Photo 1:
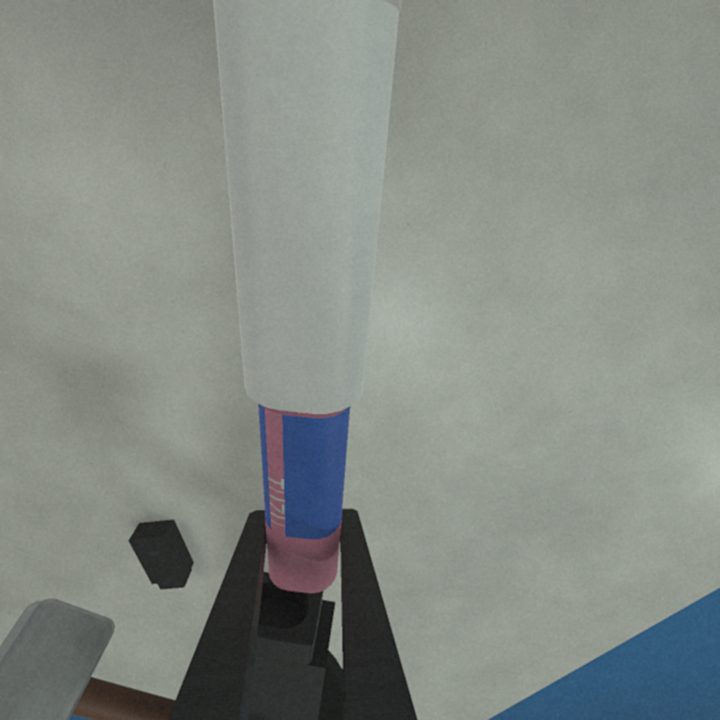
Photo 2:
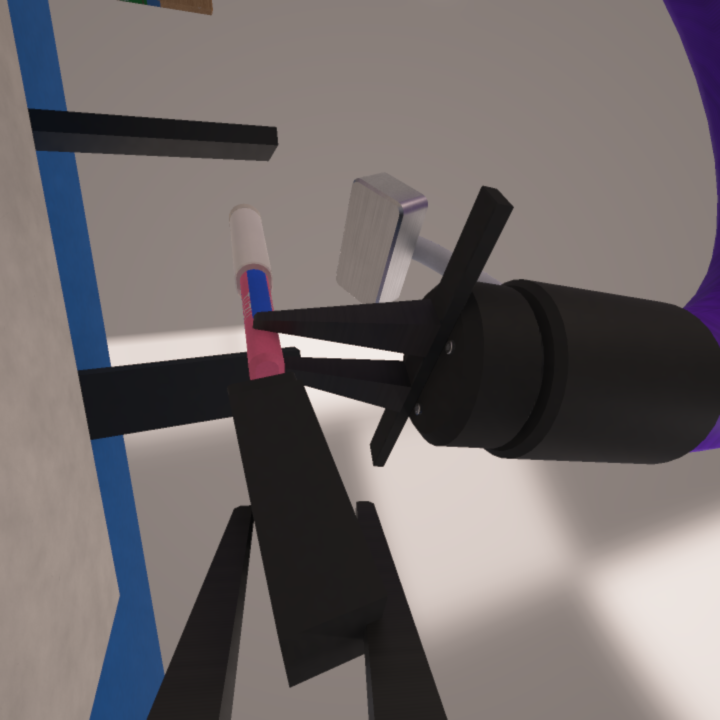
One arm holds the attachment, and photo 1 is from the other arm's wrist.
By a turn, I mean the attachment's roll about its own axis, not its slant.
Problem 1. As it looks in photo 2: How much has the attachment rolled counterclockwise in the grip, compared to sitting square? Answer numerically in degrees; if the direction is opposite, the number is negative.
0
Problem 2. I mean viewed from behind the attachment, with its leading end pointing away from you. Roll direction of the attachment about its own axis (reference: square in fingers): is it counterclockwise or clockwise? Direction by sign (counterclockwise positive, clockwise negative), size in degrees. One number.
0
